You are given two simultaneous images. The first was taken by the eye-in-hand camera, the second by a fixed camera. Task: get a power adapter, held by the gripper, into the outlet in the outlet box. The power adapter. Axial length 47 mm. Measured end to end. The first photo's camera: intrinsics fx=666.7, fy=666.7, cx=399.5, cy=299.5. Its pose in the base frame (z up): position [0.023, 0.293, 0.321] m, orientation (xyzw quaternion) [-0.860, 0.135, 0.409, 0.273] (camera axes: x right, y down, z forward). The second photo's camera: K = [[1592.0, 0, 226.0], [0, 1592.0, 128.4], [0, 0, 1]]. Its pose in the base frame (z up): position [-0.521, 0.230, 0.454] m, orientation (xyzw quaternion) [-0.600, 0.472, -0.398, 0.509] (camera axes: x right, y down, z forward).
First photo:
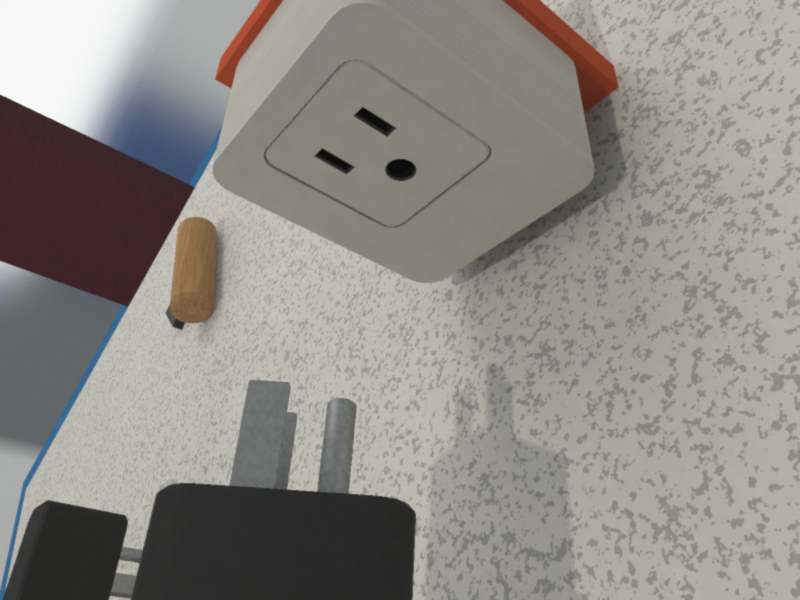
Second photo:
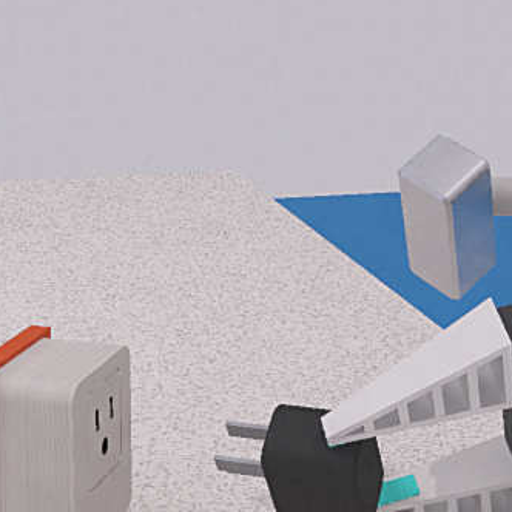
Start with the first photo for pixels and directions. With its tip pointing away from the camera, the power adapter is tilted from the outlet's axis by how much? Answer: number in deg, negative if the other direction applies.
-2

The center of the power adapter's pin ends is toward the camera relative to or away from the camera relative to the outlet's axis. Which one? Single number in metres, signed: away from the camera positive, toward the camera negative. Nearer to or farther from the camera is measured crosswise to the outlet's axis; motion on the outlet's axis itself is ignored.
0.0112

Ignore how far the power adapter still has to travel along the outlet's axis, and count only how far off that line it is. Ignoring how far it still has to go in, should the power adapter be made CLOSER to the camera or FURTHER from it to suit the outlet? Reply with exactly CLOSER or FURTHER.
CLOSER

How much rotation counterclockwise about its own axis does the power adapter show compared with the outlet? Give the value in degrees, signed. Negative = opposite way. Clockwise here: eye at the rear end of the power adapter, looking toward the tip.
36

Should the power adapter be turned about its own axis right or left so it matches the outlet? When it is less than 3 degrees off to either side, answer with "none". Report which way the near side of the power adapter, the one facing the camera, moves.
Right

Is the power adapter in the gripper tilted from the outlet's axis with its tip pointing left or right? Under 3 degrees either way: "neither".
neither

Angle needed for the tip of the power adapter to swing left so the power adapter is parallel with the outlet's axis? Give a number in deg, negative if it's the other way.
1

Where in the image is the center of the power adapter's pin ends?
[306, 399]

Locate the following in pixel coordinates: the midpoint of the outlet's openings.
[376, 155]

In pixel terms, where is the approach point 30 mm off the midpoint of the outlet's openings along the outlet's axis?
[368, 288]

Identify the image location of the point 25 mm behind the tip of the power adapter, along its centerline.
[284, 562]

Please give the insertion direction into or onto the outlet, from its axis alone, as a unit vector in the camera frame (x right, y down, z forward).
[0.02, -0.84, 0.55]

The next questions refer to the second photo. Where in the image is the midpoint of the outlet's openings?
[104, 428]

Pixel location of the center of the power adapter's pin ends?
[224, 454]

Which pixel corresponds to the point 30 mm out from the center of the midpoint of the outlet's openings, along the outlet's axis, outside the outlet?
[191, 438]

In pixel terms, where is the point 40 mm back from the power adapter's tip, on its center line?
[348, 470]

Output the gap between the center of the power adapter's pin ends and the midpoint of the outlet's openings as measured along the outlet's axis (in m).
0.0454 m

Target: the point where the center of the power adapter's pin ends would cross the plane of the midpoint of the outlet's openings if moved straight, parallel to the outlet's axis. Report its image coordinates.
[88, 439]

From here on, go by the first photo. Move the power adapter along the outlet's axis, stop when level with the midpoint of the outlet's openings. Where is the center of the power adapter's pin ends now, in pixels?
[329, 191]

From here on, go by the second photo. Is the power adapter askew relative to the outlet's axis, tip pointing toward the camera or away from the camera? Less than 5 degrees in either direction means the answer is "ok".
ok

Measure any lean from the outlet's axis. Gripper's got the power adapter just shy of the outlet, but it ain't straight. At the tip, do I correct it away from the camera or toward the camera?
Toward
